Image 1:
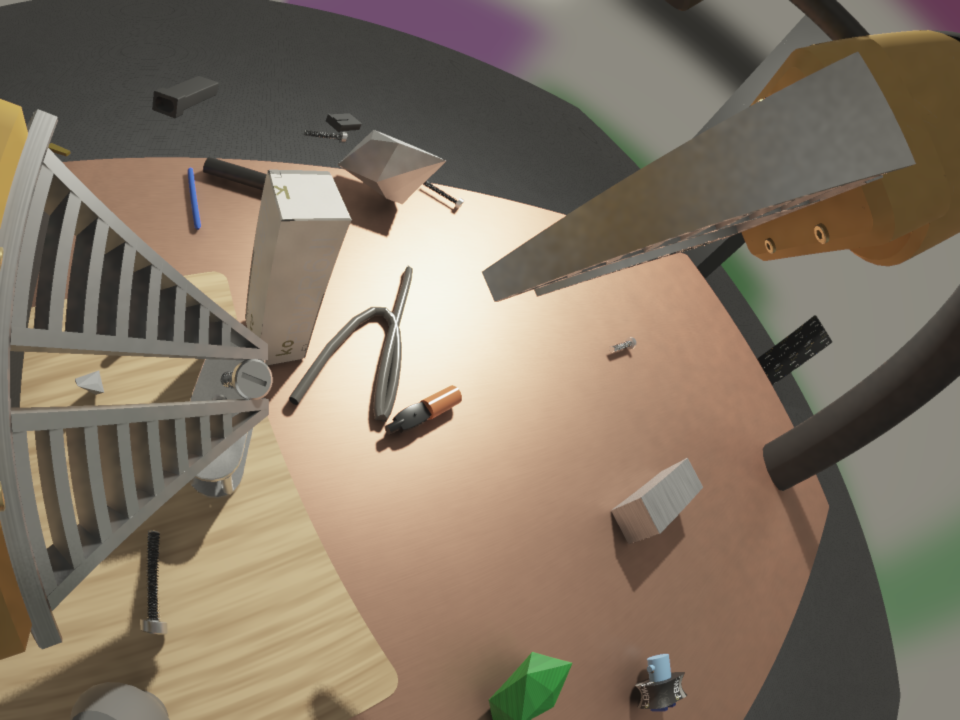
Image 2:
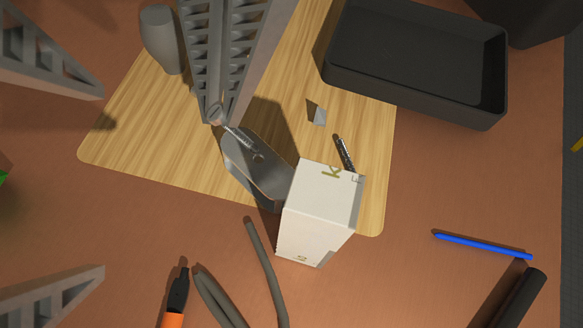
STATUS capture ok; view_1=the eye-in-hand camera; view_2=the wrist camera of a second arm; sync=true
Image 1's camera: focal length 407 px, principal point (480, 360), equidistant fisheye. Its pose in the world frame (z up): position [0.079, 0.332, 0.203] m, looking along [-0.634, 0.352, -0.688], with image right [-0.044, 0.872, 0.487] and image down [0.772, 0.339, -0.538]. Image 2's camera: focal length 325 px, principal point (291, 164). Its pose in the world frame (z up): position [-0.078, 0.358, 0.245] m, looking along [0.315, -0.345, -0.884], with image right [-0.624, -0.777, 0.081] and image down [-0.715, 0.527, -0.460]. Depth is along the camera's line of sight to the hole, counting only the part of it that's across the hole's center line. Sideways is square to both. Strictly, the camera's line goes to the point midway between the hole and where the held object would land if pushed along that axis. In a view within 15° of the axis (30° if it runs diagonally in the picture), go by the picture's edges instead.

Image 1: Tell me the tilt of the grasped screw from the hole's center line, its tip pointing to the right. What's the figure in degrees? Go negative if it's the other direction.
-10

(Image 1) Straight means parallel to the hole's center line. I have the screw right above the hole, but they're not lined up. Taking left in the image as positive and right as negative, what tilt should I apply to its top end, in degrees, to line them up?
10°

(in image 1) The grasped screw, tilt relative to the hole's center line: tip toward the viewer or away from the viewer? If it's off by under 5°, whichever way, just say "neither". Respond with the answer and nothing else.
away

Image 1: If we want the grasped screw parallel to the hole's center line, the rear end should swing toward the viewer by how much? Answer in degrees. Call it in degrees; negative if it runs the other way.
-30

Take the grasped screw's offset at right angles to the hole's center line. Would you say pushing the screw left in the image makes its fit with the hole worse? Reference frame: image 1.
No

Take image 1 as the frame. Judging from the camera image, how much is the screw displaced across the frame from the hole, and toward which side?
4 mm toward the right

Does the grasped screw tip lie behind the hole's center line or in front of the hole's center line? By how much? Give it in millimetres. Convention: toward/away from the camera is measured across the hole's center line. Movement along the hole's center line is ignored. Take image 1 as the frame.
0 mm
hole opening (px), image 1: (219, 403)
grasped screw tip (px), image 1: (227, 379)
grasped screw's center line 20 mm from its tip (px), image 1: (238, 379)
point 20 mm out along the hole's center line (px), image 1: (217, 377)
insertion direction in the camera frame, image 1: [-0.49, 0.54, 0.69]
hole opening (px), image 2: (258, 158)
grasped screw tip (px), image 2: (255, 150)
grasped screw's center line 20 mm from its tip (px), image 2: (237, 133)
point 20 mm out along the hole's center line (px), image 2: (258, 143)
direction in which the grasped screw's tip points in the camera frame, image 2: [0.45, 0.46, 0.76]
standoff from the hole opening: 18 mm
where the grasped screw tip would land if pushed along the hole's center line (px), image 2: (256, 163)
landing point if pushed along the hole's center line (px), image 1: (228, 402)
